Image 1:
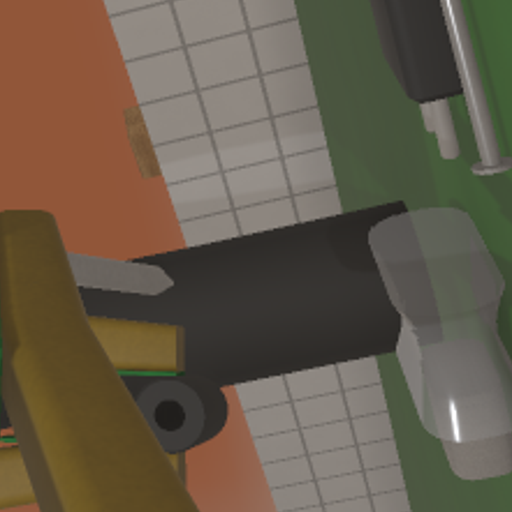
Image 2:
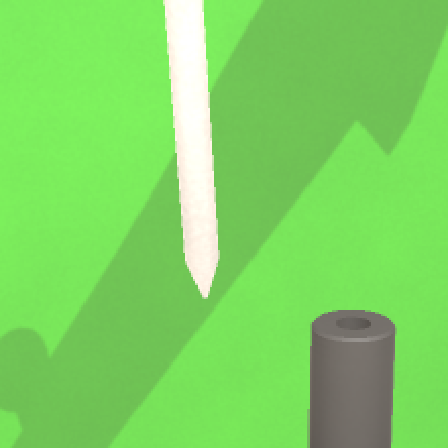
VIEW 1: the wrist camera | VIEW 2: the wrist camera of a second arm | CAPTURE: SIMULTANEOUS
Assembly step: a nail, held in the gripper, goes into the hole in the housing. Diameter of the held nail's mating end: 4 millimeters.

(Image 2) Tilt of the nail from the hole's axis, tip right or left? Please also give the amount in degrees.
Right, 2°
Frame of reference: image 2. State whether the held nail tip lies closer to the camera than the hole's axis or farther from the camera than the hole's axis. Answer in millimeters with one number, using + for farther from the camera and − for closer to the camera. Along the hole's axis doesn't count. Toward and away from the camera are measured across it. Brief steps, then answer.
Tip at [204, 297], hole at [353, 323]
Gap along the axis ≈ 2.6 mm
Pushed straight in, it lands at [205, 316]
Its miss has a component of 5.7 px farther from the camera
Scale that way ≈ 2.95 px/mm
Offset = 5.7 / 2.95 = 1.9 mm
=> 1.9
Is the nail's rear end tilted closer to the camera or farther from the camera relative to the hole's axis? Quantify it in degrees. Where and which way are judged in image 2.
Closer, 18°
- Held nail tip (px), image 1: [171, 283]
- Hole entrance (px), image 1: [169, 415]
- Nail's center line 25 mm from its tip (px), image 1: [88, 271]
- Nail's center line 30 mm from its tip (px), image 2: [189, 82]
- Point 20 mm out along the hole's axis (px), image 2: [357, 166]
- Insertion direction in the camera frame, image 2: [-0.03, 0.95, 0.31]
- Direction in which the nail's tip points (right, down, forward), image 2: [-0.01, 0.81, 0.58]
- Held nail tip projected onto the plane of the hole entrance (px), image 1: [174, 283]
